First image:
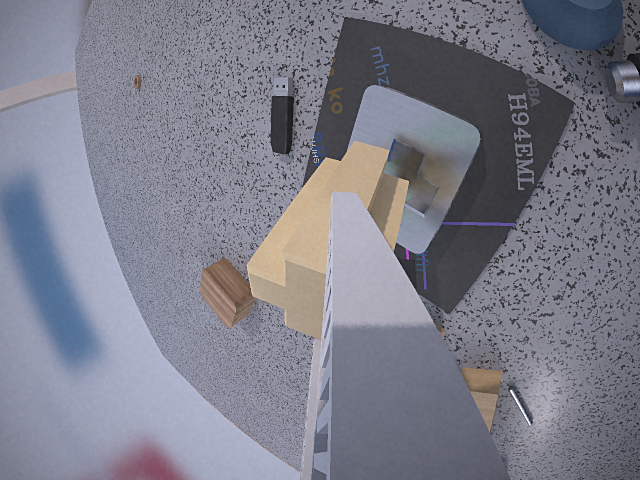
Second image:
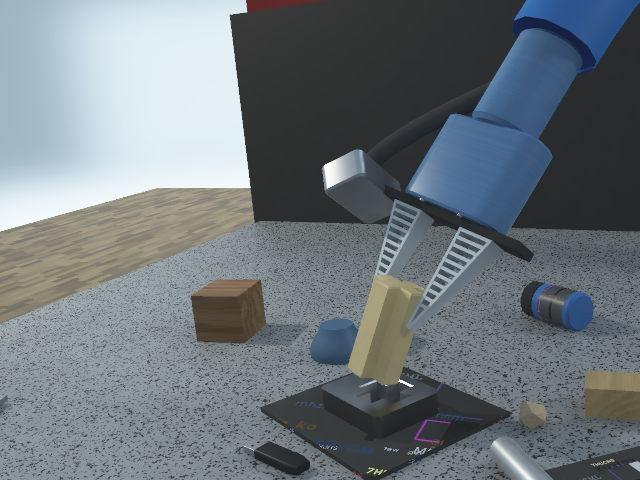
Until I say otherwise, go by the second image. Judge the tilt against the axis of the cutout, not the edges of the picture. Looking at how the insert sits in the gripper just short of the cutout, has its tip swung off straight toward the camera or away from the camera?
Its tip has swung 2.3° toward the camera.

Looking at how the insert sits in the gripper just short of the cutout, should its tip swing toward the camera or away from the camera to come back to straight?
Its tip should swing 2.3° away from the camera.

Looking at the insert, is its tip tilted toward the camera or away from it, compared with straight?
toward

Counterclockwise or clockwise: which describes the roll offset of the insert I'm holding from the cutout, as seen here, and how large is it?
Counterclockwise, 3.3°.

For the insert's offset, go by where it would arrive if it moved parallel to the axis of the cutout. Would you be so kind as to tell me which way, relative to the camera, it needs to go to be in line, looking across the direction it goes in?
Away from the camera

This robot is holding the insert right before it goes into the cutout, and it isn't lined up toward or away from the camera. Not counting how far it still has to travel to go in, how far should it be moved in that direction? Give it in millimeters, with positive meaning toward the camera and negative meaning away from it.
-4.9 mm

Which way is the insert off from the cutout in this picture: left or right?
left

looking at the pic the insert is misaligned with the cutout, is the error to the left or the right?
to the left

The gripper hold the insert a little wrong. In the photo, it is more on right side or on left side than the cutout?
Left side

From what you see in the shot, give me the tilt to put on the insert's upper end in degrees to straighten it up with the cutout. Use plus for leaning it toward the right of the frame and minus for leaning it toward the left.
-21.1°

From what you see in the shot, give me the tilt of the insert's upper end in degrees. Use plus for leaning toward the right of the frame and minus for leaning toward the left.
21.1°

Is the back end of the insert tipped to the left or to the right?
right
